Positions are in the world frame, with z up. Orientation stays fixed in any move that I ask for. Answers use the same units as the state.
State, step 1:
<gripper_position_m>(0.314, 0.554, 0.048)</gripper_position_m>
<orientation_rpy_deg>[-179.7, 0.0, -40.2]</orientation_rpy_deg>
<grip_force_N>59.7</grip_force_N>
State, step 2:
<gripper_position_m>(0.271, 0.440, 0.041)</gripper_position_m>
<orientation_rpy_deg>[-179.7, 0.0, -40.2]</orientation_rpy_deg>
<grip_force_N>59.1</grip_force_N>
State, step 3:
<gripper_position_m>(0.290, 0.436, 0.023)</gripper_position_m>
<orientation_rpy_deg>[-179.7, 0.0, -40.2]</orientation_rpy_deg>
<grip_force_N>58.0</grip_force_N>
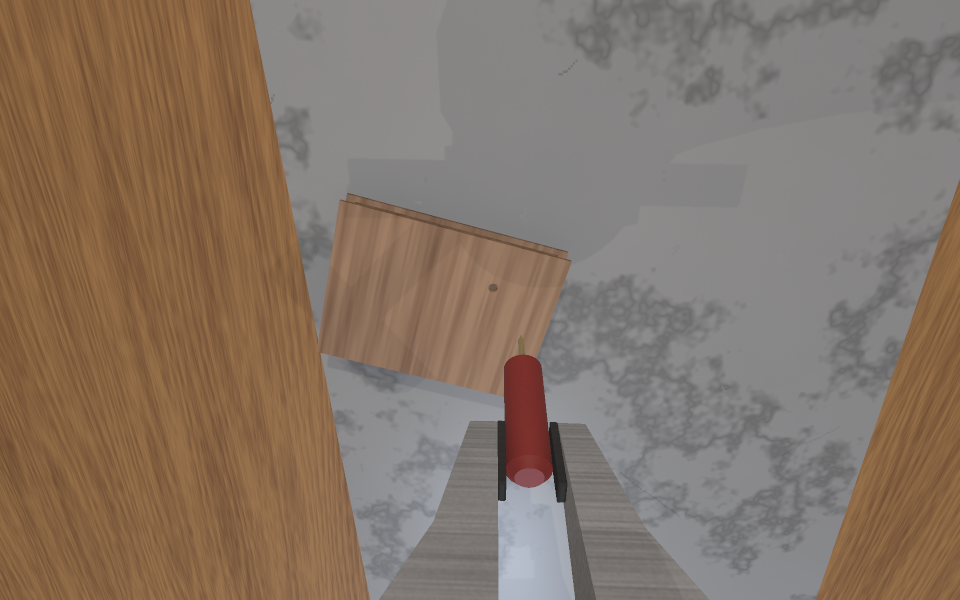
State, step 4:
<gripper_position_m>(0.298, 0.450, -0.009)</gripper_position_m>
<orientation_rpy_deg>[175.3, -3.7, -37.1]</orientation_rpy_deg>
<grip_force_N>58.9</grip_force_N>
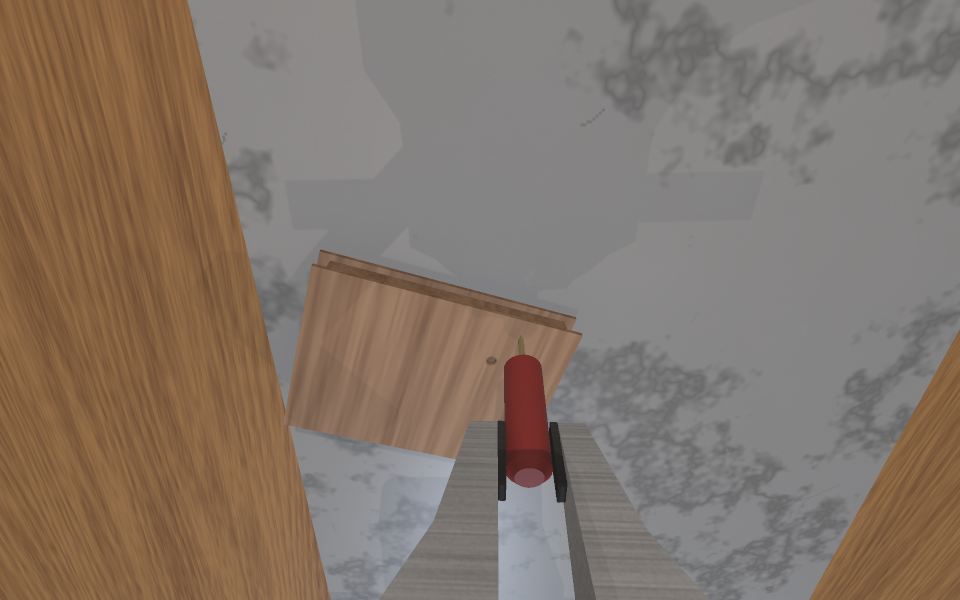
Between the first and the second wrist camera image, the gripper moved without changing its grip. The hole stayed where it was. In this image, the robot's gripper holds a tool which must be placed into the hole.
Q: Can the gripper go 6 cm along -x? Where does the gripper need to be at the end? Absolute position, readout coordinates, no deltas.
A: (0.238, 0.450, -0.009)
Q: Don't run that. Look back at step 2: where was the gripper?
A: (0.271, 0.440, 0.041)
